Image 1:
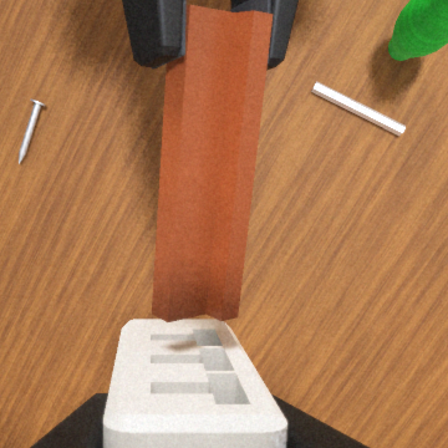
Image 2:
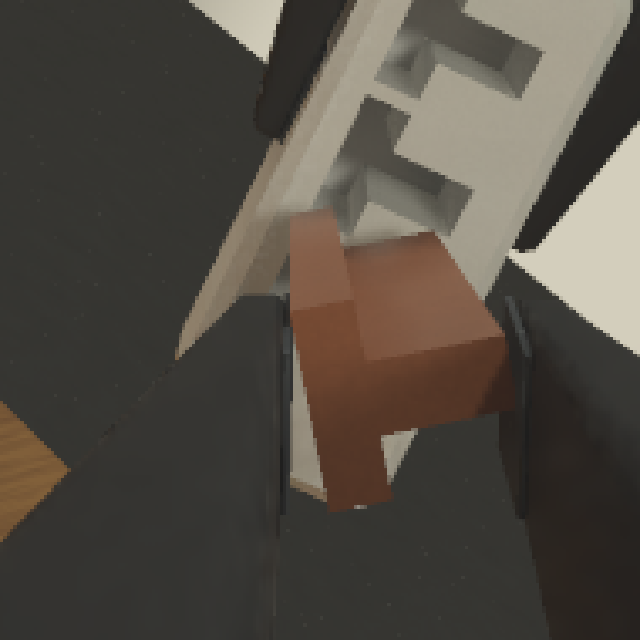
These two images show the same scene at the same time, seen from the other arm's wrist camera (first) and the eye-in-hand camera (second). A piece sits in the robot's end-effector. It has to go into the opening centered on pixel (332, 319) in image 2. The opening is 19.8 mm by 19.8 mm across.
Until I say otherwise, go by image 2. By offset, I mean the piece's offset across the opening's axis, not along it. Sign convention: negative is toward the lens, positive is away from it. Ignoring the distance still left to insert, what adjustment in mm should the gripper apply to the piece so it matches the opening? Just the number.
10.5

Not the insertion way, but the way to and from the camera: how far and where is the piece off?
10.5 mm too close to the camera

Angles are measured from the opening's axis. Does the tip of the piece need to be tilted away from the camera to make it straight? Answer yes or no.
no

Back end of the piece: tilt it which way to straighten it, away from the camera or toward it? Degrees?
Away from the camera, 9°

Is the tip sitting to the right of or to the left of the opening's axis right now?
right

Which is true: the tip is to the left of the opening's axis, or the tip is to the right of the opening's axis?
right

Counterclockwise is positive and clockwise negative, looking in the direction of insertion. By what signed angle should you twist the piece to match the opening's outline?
-36°

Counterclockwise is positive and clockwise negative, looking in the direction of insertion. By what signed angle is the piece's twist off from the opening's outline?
+36°

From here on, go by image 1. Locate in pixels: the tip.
[187, 312]

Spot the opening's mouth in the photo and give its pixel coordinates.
[184, 337]

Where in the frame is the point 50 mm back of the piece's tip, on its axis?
[204, 113]

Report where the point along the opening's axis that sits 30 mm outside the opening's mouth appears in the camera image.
[185, 232]

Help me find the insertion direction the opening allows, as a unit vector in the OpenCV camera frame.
[0.00, 0.98, 0.20]

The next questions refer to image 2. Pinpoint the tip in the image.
[371, 268]

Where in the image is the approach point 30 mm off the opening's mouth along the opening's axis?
[334, 402]

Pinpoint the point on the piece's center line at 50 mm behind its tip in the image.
[395, 343]

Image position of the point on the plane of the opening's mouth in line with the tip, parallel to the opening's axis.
[368, 246]

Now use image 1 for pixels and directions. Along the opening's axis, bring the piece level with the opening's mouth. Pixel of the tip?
[187, 348]

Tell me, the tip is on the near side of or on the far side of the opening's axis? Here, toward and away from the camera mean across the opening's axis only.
near side
